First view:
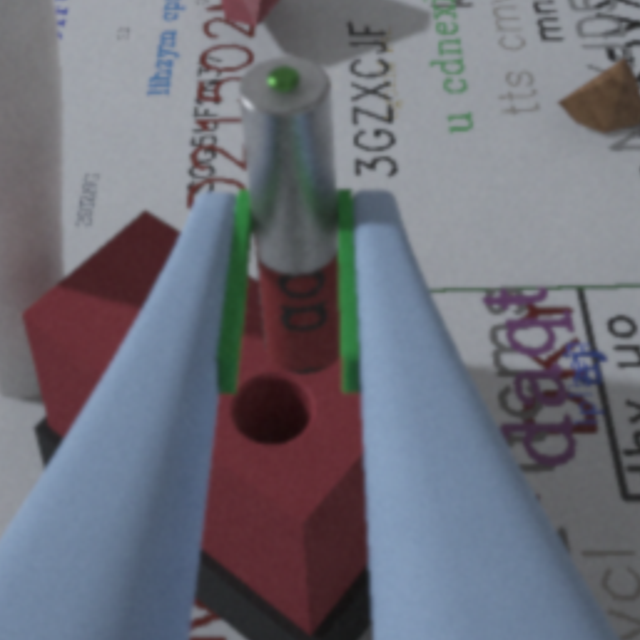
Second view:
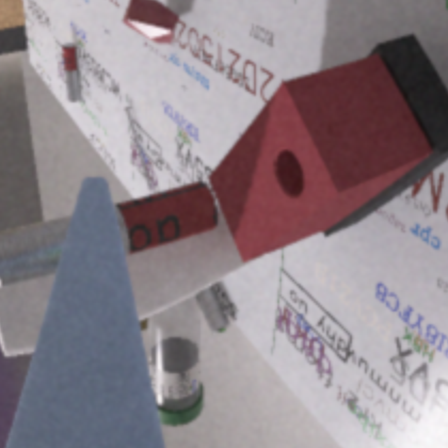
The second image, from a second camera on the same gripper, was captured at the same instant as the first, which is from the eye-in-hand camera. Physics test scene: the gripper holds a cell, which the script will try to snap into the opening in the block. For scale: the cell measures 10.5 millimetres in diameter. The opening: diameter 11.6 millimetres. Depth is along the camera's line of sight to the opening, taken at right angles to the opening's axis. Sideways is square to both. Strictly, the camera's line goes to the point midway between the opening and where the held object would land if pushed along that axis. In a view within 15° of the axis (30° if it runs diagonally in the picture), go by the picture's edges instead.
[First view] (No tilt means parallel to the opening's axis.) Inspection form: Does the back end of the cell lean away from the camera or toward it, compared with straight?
The back end leans 2.2° away from the camera.

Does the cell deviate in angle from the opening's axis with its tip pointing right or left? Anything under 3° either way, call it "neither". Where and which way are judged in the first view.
neither

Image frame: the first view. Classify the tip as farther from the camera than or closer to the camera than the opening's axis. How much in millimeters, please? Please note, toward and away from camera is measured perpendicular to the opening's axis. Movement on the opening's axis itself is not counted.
9.2 mm closer
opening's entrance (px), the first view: (273, 408)
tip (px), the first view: (304, 343)
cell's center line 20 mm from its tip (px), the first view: (296, 234)
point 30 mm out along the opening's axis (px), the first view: (261, 272)
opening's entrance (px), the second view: (288, 173)
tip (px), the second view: (208, 204)
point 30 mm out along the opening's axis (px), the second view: (173, 210)
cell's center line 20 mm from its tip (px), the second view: (114, 231)
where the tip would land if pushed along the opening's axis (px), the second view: (312, 168)
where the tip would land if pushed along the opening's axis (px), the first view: (311, 461)
